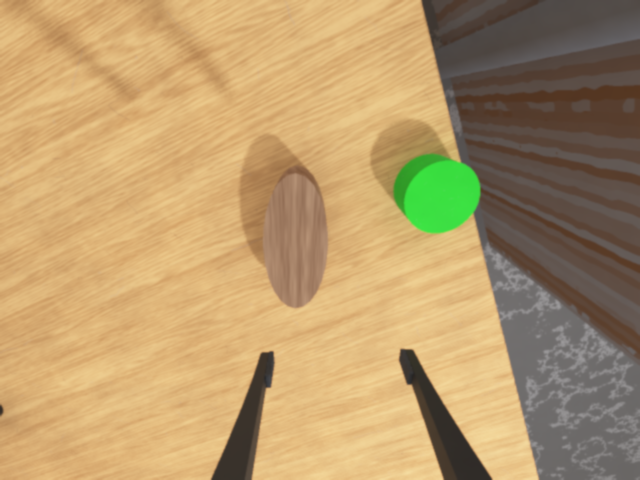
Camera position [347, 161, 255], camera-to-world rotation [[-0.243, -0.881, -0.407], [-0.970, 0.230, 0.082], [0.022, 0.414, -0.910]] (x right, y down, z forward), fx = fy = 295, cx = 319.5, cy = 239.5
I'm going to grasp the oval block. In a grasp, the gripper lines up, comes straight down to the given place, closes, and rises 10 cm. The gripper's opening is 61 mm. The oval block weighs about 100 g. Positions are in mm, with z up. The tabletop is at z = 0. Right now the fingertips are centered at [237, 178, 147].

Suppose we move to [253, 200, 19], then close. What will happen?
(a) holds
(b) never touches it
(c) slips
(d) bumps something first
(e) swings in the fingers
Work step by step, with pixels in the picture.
Open fingertips: [261, 233] and [331, 232]
Their height above the table: 19 mm
Way in: clear.
The fingers overlap it by 14 mm from their tips.
Width at the pads: 53 mm
Once gripped, the pads press on it head-on.
Weight: about 100 g
Center of mass: [296, 239], 7 mm horizontally from the middle of where it's gripped
The pads can hold that.
Answer: a

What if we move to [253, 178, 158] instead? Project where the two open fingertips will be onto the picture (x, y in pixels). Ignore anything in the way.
[259, 349] and [401, 346]

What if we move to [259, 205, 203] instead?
[137, 469] and [346, 463]
